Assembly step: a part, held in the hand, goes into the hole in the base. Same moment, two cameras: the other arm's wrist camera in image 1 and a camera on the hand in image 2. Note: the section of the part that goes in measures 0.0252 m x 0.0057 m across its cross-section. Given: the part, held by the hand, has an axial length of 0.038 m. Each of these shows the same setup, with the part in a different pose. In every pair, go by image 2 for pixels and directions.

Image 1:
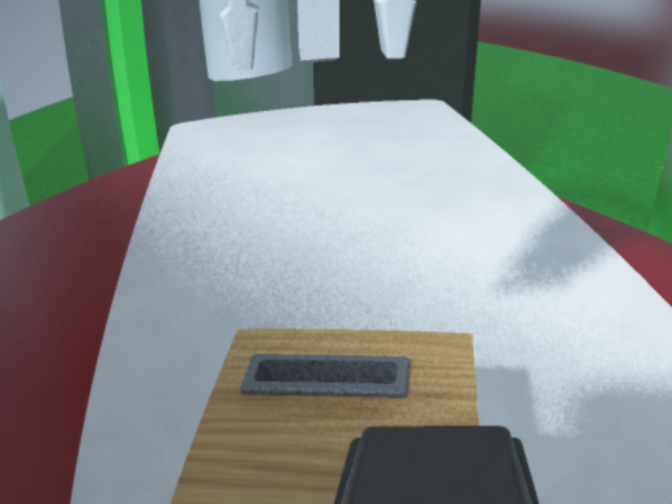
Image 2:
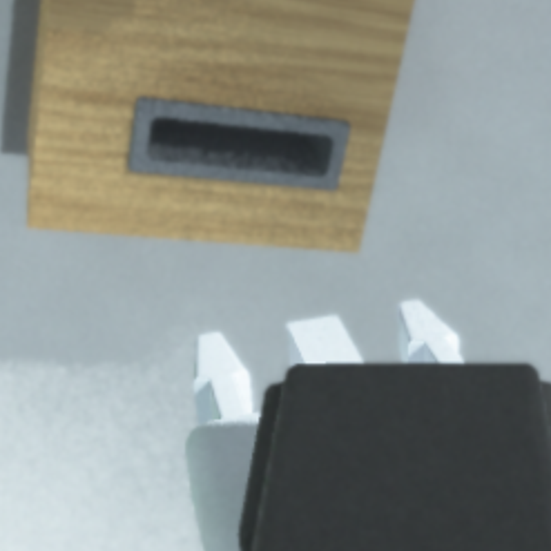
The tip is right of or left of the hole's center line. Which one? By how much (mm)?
0.9 mm left

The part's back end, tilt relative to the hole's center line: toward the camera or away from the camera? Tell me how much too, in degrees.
4 degrees toward

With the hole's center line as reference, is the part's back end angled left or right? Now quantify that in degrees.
2 degrees right

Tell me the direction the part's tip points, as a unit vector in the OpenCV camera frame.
[-0.31, -0.35, 0.88]

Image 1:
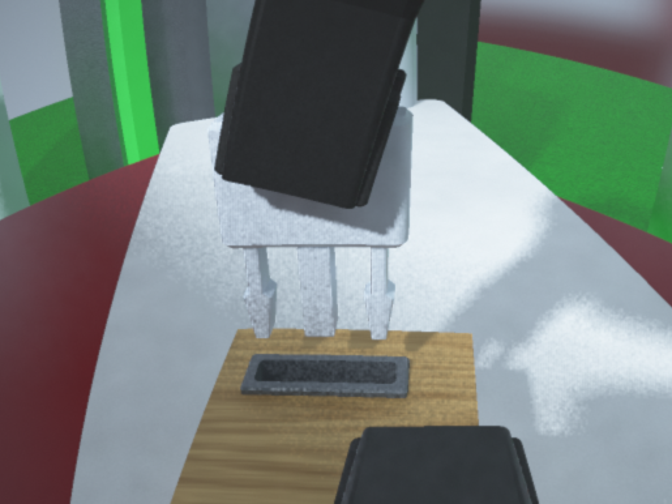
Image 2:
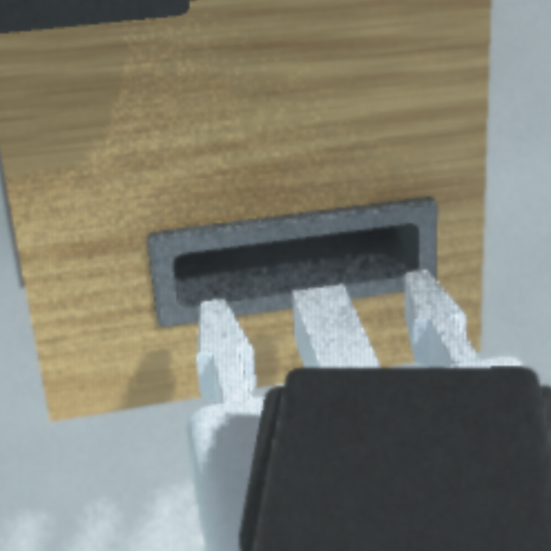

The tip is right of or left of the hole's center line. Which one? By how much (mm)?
0.0 mm

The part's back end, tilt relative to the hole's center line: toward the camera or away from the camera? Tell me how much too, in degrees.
0 degrees

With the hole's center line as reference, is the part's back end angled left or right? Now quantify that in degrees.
0 degrees

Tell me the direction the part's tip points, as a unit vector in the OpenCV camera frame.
[-0.28, -0.45, 0.85]

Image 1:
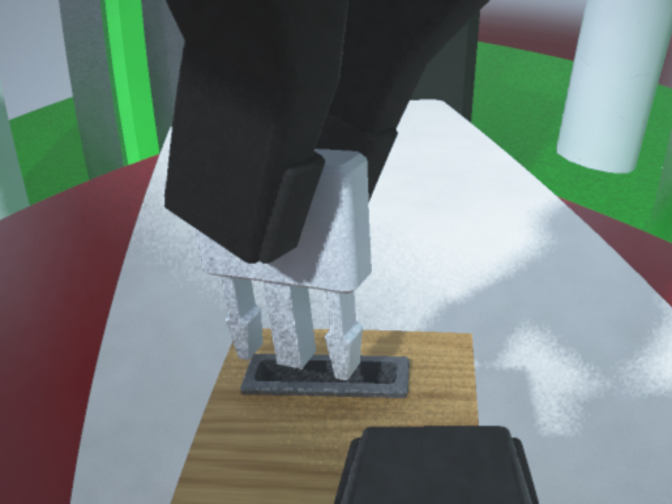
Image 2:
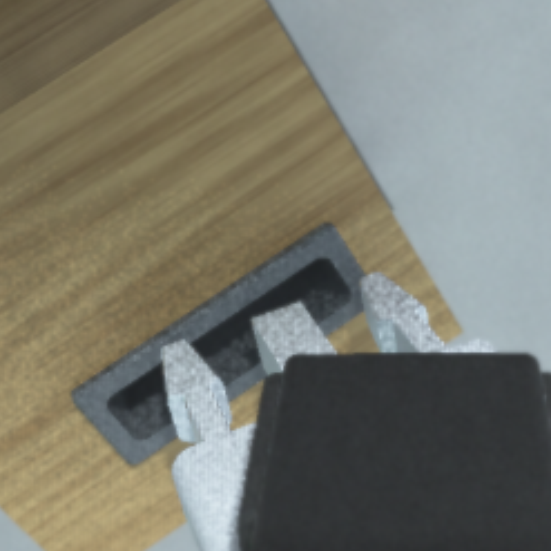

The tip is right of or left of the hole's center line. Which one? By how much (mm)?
4.9 mm right

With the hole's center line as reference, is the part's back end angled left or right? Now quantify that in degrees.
2 degrees right

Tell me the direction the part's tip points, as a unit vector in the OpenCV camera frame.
[-0.41, -0.38, 0.83]

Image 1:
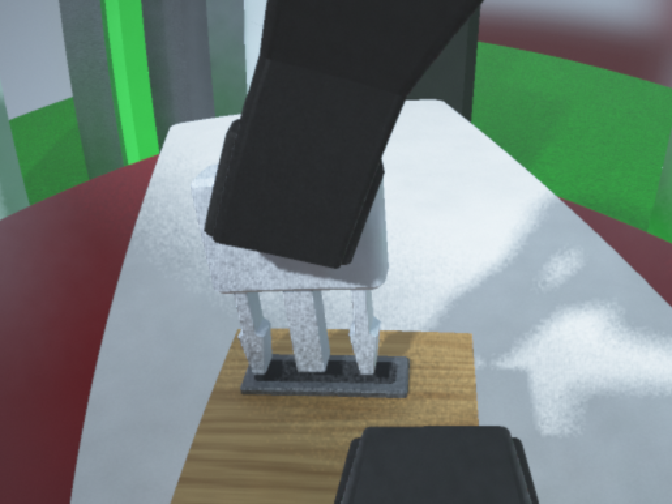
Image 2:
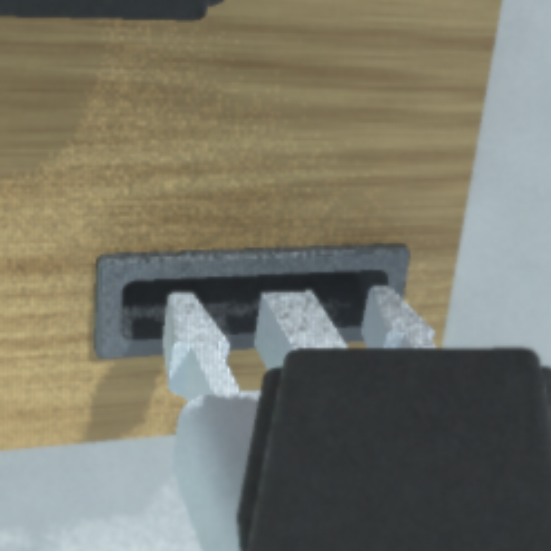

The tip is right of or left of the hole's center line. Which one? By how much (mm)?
1.5 mm right

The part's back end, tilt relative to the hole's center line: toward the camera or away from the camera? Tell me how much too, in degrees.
1 degree away

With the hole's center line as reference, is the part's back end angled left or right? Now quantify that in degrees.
3 degrees right

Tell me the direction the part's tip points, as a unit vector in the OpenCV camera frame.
[-0.40, -0.45, 0.80]

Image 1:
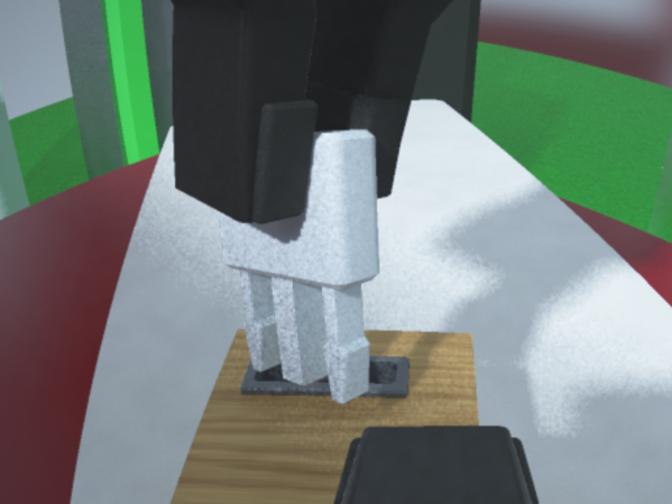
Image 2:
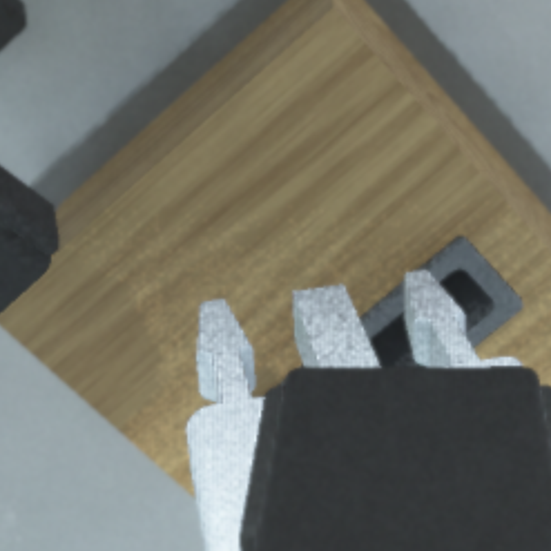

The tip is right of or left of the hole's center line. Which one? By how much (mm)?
6.8 mm left

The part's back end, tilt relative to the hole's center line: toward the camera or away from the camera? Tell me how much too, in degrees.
9 degrees away

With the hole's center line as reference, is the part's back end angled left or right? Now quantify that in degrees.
11 degrees right

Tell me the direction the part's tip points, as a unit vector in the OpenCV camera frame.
[-0.28, -0.45, 0.85]
